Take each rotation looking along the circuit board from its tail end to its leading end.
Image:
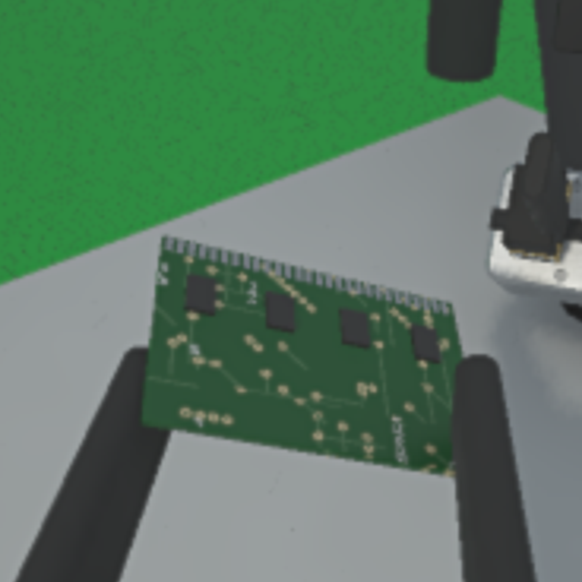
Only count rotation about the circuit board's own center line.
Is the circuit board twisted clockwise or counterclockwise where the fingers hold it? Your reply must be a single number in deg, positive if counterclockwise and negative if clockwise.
-21
